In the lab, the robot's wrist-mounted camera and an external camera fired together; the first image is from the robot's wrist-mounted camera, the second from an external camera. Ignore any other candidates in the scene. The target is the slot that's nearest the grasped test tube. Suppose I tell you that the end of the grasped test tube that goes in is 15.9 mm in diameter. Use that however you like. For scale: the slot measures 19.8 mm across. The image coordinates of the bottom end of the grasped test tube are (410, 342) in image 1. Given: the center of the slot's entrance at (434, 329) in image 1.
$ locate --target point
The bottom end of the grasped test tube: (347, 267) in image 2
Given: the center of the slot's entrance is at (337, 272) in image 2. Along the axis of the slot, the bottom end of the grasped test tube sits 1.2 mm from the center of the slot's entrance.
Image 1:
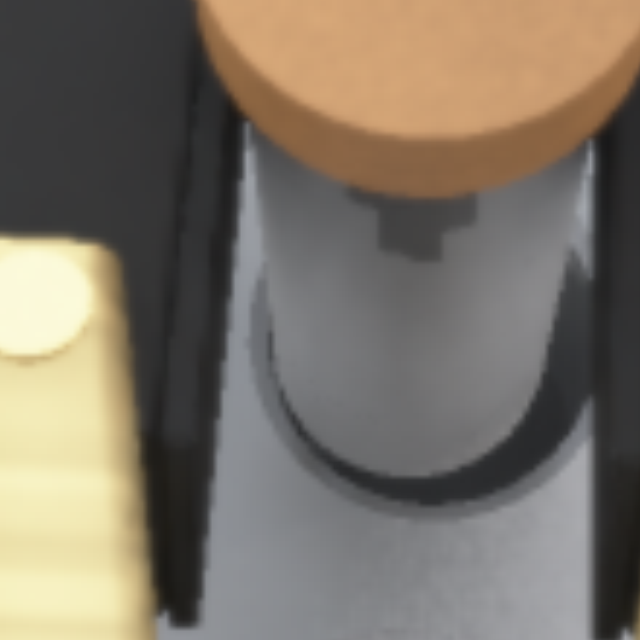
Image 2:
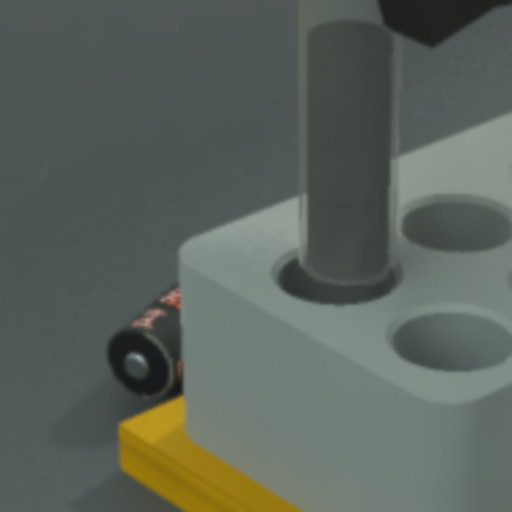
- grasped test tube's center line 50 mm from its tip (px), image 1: (423, 80)
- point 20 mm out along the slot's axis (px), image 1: (441, 240)
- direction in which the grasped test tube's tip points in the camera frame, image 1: [-0.04, 0.46, 0.88]
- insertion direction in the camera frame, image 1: [-0.04, 0.46, 0.88]
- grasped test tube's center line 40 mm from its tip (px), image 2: (349, 40)
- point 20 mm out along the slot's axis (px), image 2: (337, 162)
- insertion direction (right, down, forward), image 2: [-0.04, 0.80, 0.60]
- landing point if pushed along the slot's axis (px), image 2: (347, 273)
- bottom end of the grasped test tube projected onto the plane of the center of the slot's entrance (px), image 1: (409, 346)
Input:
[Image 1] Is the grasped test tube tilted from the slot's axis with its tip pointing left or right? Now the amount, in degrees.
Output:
0 degrees
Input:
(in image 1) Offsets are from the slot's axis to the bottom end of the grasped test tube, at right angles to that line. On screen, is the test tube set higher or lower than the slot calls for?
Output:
lower
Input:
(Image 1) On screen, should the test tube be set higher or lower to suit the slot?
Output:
higher
